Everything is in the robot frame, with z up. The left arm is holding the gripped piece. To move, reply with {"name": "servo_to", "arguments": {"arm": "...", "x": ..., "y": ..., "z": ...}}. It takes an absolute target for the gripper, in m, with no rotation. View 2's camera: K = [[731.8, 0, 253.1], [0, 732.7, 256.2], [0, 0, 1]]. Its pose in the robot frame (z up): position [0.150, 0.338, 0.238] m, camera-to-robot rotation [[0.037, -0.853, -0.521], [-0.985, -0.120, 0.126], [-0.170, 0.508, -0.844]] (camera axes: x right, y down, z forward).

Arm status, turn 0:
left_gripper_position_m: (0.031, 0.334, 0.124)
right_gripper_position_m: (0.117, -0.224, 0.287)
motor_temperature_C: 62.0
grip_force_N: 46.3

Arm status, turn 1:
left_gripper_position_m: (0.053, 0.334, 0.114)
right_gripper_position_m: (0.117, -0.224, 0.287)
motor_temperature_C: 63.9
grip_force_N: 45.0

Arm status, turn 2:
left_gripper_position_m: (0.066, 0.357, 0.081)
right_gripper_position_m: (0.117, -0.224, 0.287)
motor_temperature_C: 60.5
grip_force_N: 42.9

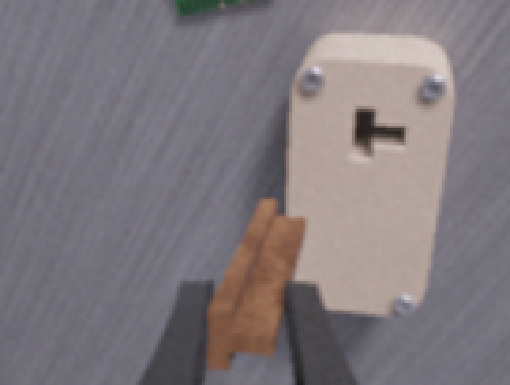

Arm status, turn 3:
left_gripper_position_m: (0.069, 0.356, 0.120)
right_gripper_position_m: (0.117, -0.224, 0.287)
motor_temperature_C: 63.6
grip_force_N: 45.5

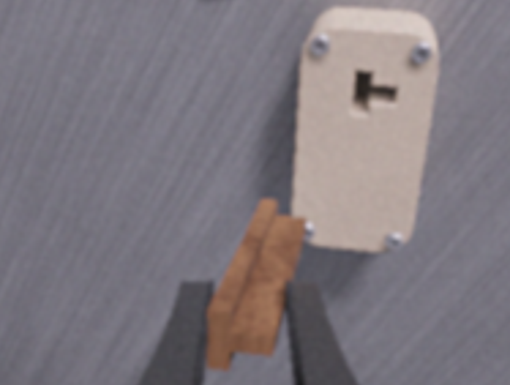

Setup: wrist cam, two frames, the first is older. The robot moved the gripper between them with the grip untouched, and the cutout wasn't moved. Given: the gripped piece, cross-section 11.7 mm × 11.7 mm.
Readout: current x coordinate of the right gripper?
0.117

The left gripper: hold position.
{"name": "servo_to", "arguments": {"arm": "left", "x": 0.069, "y": 0.356, "z": 0.120}}
